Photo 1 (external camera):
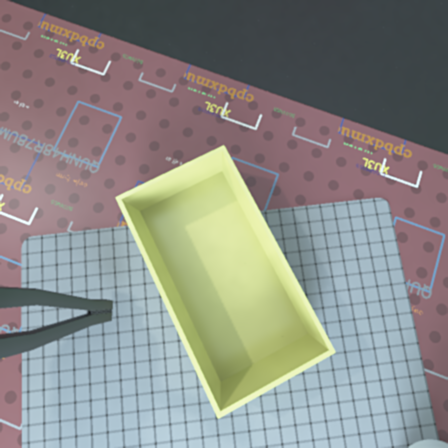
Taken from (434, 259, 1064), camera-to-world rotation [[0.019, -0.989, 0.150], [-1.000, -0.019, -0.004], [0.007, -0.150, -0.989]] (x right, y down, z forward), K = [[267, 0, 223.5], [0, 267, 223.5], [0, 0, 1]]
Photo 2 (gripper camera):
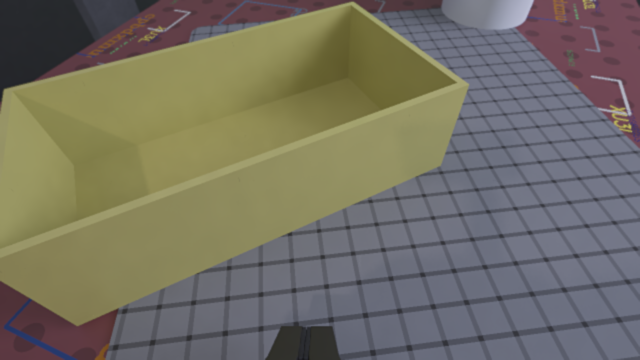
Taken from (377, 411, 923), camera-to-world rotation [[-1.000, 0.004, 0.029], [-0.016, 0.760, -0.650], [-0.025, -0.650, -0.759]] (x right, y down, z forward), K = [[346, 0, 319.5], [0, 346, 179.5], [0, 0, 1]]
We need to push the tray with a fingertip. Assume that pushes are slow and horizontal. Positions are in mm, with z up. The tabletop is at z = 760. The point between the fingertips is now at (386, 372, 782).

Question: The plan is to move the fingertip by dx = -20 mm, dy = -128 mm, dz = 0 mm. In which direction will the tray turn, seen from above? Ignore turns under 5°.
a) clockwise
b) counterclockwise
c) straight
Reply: b

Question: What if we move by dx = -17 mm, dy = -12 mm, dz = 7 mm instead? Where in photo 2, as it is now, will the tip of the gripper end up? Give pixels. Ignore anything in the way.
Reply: (352, 305)
